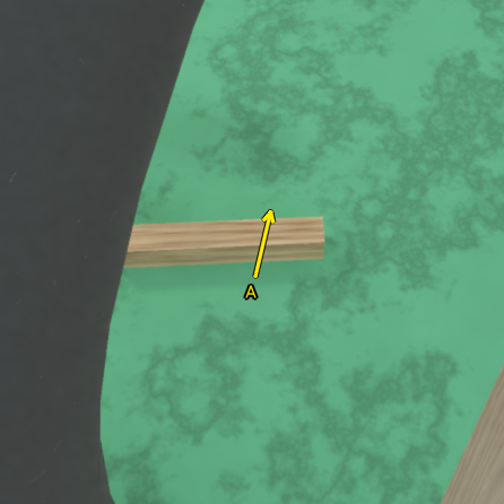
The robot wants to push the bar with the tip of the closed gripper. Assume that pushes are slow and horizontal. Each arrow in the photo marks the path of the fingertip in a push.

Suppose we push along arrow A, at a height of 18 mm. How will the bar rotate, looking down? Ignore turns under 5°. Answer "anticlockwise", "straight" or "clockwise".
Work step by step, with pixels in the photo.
The push goes from (255, 276) to (270, 211).
In the photo, it goes mostly up.
The center of mass is at (219, 242).
The push's line passes right of the center of mass.
Pushing up, right of the center of mass, turns it counterclockwise.
Answer: anticlockwise
